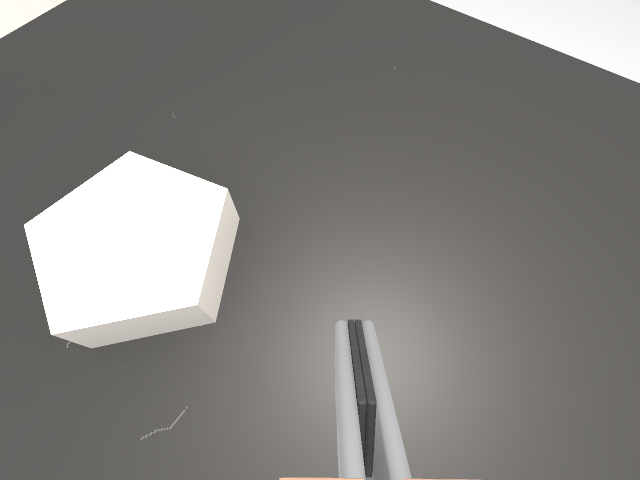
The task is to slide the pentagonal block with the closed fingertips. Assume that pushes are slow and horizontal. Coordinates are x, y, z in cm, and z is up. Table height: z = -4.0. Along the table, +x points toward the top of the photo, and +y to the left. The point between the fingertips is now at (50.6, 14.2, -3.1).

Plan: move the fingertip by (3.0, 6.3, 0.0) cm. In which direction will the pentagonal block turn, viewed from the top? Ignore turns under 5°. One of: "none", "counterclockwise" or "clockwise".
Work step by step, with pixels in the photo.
The push goes from (353, 349) to (179, 266).
In the photo, it goes mostly left.
The center of mass is at (141, 248).
The push's line passes through the center of mass.
Pushing left, through the center of mass, slides it with almost no turn.
Answer: none
